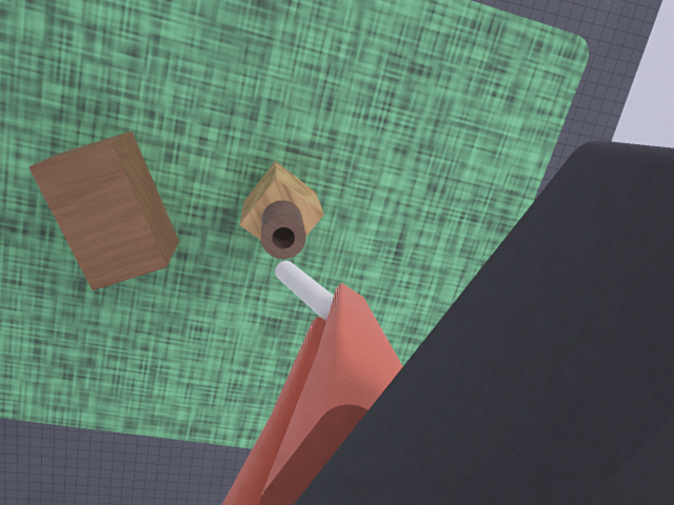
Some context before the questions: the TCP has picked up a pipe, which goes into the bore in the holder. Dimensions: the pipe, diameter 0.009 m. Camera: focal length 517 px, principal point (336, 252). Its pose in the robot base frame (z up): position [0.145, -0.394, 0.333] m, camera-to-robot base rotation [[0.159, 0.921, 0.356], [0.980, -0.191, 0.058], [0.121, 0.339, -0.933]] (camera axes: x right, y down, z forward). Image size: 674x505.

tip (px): (284, 270)
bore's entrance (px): (283, 238)
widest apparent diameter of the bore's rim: 23 px
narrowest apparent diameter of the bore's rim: 22 px
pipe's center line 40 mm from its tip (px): (323, 303)
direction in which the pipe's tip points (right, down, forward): [-0.44, -0.27, 0.86]
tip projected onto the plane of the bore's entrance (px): (282, 243)
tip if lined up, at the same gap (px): (285, 264)
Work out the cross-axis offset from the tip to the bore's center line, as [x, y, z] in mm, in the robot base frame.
[-2.8, 0.8, 0.0]
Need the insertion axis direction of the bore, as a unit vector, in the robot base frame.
[0.00, 0.00, -1.00]
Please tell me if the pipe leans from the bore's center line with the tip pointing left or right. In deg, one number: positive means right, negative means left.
-19
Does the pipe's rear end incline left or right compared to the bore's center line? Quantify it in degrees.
right, 19°
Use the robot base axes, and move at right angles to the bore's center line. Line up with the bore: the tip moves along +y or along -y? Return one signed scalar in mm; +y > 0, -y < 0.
1
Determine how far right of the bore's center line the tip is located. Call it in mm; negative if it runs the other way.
0
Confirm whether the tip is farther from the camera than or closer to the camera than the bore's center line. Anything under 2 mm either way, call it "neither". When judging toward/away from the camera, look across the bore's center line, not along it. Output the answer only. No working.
farther
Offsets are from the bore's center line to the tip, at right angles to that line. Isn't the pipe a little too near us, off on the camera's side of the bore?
No
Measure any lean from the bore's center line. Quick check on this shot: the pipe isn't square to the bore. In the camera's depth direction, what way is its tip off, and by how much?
Away from the camera, 2°
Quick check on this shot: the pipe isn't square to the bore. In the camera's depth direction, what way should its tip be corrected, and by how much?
Toward the camera, 2°
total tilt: 19°
